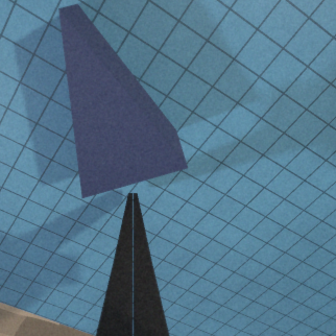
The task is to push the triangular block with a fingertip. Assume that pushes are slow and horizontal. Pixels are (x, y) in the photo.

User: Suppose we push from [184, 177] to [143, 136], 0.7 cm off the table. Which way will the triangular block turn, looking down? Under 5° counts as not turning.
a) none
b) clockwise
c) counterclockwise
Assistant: a
